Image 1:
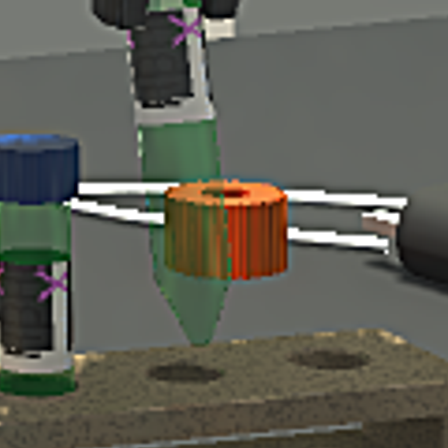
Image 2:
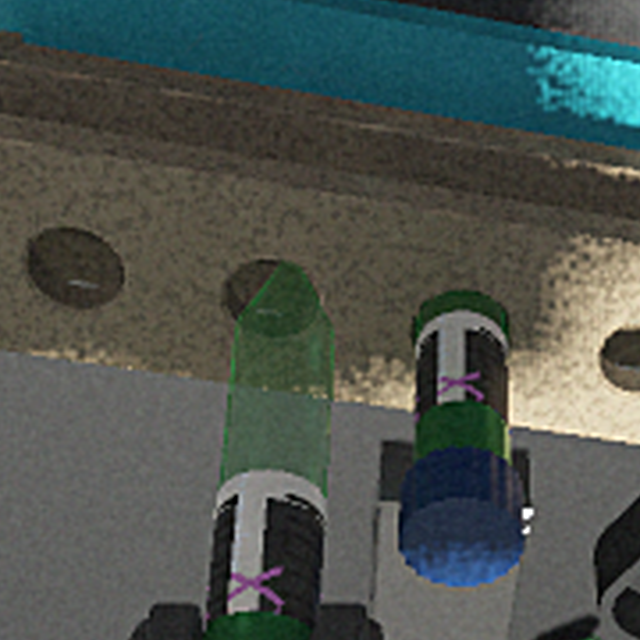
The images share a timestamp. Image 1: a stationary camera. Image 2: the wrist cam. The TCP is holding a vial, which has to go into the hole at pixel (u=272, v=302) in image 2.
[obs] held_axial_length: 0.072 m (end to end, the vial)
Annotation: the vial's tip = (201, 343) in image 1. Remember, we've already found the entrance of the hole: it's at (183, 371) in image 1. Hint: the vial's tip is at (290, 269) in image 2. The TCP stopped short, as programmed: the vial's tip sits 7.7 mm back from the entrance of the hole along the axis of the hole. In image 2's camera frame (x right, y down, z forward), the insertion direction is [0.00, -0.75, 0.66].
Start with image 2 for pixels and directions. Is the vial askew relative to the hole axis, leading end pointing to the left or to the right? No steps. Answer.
Left

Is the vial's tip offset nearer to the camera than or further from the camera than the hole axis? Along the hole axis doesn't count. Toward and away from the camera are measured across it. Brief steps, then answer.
Image 2: leading end at (290, 269), hole at (272, 302)
Image 1: leading end at (201, 343), hole at (183, 371)
Let g be the gap along the axis, d the offset away from image 2's camera, and s the offset to the right in image 2
s ≈ 1.8 mm
In image 2 it looks -4.3 mm out along the axis: 0.59 g + 0.8 d - 0.01 s = -4.3
In image 1 it looks 4.4 mm out along the axis: 0.96 g + 0.25 d - 0.11 s = 4.4
Solving: g = 7.7 mm, d = -11.0 mm
Final answer: Nearer

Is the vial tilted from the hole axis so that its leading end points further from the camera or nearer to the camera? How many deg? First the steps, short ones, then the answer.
Leading end at (290, 269)
50 mm back along its center line: (263, 612)
If it were straight, that would be at (252, 558)
The difference has a component of 57.7 px further from the camera
At about 6.55 px/mm, that's 57.7 / 6.55 = 8.8 mm
Its back end leans asin(8.8 / 50) = 10° that way, so its leading end points nearer to the camera
Final answer: 10° nearer
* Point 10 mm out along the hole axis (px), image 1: (182, 312)
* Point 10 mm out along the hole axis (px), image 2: (265, 349)
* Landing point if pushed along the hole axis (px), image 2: (295, 233)
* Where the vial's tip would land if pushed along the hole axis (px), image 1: (201, 390)
